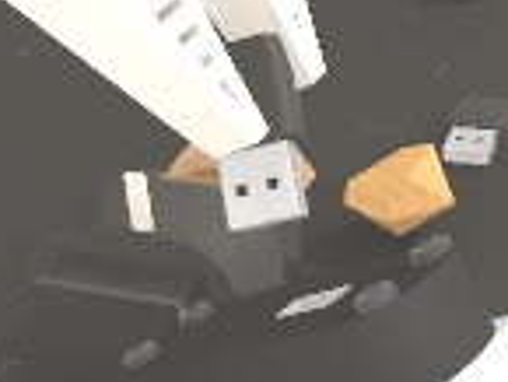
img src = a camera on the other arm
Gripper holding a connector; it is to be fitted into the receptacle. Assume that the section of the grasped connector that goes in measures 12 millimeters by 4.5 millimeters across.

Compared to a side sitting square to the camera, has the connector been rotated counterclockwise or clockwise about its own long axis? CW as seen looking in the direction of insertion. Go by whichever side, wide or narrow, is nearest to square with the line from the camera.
Clockwise
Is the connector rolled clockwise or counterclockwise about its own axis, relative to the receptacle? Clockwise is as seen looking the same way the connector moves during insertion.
Counterclockwise
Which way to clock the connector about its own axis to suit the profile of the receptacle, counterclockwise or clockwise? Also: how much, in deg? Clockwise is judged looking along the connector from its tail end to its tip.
28.6 degrees clockwise
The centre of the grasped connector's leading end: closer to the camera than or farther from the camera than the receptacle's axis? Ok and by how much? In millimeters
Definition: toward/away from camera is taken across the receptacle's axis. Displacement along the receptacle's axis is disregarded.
Unclear from this view: somewhere between 6.0 mm closer and 5.0 mm farther. A closer look or another angle would help.
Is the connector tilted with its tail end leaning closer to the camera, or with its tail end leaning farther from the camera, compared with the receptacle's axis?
Farther
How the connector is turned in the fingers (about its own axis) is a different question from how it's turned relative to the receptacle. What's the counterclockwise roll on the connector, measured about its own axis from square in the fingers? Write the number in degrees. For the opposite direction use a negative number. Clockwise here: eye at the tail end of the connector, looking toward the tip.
23.7
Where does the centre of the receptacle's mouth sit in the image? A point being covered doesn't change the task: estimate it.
[313, 302]
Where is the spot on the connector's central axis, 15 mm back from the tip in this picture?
[252, 131]
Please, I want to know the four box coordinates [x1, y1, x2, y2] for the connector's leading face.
[228, 214, 309, 232]
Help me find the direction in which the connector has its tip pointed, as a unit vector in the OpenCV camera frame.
[0.18, 0.96, -0.20]
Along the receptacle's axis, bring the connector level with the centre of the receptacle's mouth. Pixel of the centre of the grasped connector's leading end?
[310, 299]
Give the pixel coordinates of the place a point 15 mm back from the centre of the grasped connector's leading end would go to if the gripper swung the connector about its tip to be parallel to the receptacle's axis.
[223, 139]
